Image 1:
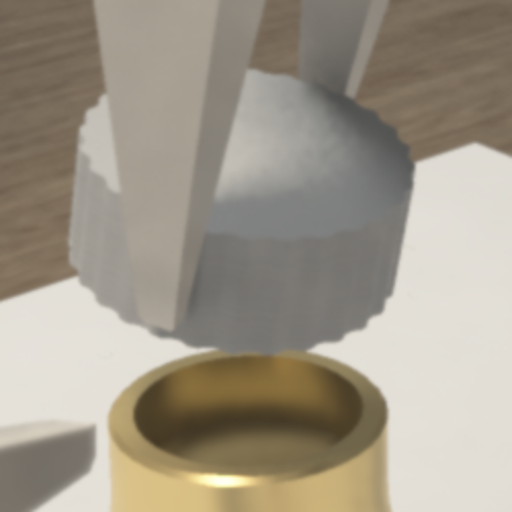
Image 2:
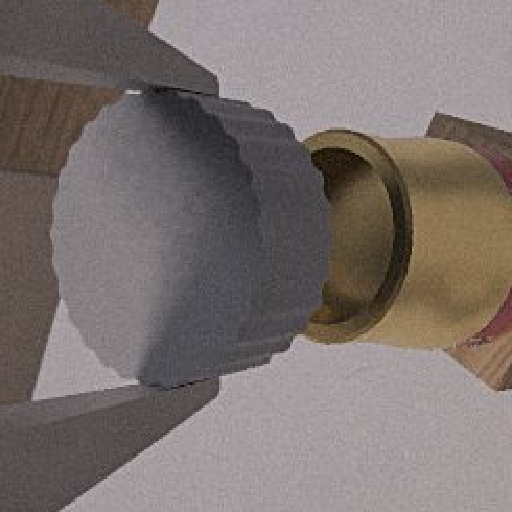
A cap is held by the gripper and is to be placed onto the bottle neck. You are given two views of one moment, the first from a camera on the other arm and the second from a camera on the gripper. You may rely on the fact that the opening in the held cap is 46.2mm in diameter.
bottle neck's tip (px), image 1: (248, 408)
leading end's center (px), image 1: (234, 257)
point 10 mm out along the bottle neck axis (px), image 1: (247, 353)
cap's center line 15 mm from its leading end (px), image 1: (246, 177)
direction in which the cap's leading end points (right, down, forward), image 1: [-0.18, 0.86, 0.47]
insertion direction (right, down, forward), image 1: [-0.03, 0.93, 0.36]
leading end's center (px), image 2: (219, 236)
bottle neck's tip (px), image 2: (325, 235)
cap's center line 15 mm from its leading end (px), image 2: (165, 237)
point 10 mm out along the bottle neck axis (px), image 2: (290, 232)
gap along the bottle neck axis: 27.5 mm
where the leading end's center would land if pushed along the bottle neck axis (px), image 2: (321, 243)
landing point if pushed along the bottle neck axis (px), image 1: (238, 411)
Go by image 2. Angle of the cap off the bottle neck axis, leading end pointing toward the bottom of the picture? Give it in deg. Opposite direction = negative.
-4
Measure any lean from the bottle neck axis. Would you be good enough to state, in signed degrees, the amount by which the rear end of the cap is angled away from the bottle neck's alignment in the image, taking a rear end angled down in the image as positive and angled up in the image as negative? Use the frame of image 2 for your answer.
+4°
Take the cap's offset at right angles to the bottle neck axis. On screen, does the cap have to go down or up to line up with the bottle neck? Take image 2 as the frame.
Up
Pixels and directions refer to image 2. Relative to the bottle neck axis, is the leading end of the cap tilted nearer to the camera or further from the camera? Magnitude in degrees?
11 degrees further
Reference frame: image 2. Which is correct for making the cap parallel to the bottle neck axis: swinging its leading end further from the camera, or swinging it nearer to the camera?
nearer
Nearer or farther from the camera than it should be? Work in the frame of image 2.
farther
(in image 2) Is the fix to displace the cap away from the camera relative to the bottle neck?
No
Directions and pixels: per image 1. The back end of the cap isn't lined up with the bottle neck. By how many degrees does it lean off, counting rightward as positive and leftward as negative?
+8°
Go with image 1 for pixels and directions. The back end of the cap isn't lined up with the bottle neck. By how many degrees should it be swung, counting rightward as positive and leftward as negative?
-8°
